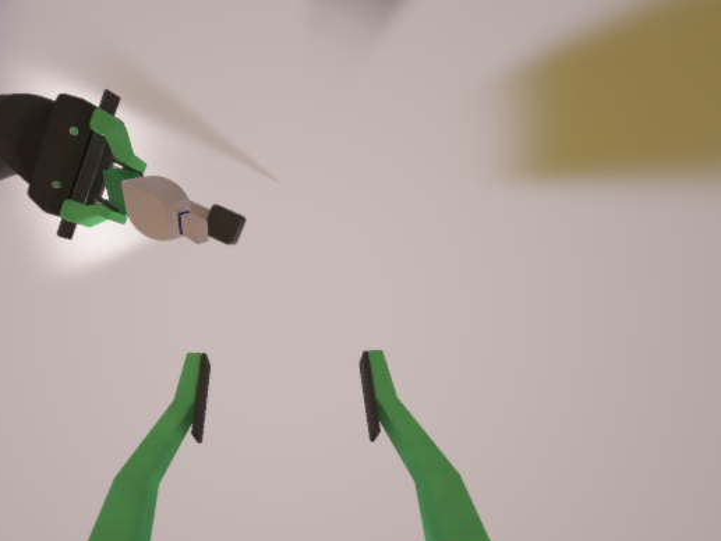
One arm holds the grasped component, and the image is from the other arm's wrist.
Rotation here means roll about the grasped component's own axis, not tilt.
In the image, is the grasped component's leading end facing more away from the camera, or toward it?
Toward
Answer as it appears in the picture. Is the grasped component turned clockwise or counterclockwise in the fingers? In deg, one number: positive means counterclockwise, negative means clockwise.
31
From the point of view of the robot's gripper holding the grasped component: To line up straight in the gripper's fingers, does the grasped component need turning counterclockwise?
Yes
